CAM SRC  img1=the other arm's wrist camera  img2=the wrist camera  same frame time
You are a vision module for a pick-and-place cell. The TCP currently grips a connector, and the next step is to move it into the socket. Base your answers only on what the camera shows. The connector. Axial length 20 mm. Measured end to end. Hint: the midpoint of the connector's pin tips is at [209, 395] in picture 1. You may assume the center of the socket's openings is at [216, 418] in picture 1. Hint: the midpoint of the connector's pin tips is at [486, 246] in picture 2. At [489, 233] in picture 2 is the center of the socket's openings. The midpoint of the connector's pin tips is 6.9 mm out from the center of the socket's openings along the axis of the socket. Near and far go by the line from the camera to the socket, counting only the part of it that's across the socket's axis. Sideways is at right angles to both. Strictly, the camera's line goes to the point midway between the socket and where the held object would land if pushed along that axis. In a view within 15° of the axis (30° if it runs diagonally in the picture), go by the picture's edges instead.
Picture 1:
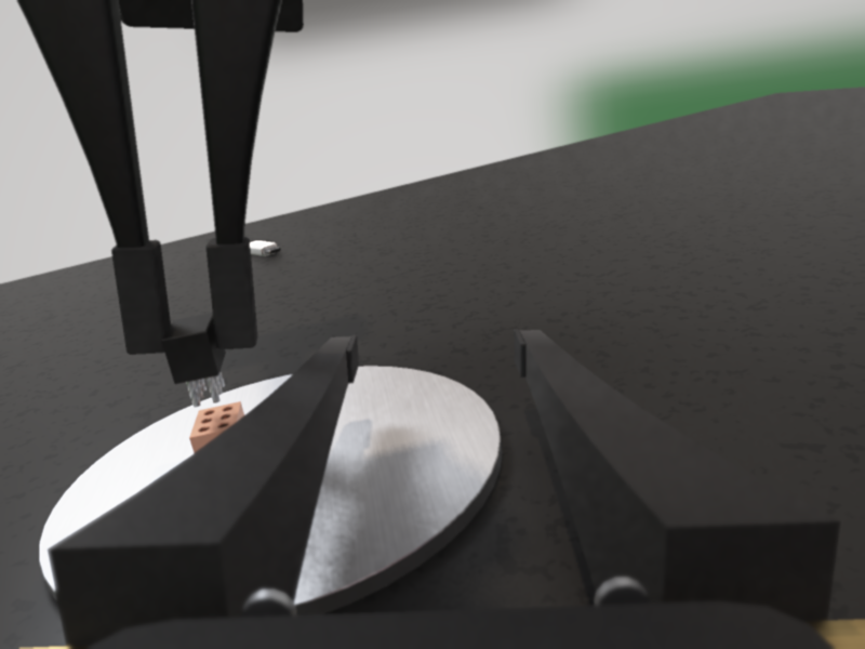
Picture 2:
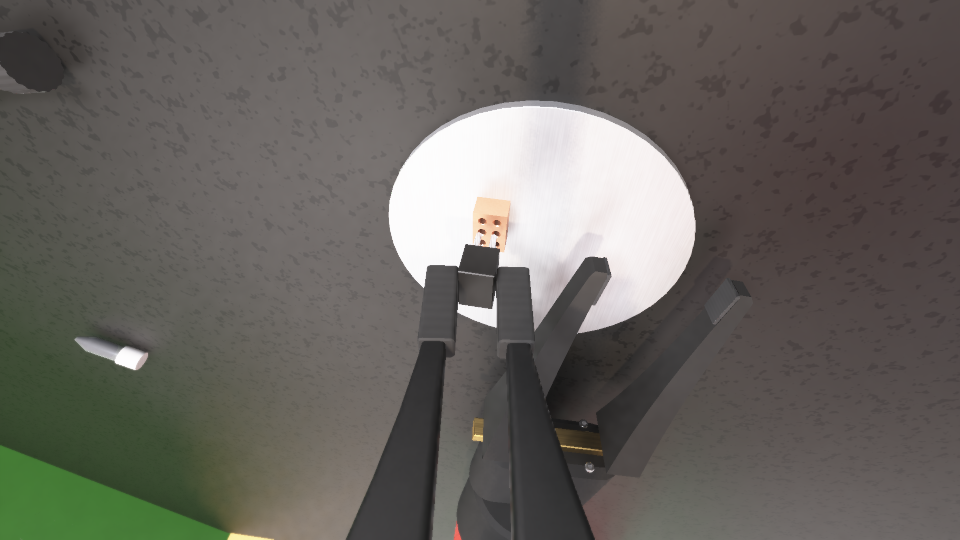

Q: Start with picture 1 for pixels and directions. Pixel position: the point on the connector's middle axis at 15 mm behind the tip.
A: [194, 344]

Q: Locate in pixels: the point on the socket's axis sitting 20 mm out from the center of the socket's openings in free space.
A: [196, 351]

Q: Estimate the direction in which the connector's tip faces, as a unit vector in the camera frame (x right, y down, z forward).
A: [0.15, 0.93, 0.34]

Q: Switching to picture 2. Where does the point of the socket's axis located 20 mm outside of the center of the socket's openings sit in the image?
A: [479, 274]

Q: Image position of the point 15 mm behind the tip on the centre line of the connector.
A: [478, 278]

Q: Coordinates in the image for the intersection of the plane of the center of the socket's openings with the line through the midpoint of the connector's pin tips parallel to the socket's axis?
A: [489, 233]

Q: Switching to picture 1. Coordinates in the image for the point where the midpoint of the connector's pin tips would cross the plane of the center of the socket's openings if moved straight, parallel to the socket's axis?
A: [216, 418]
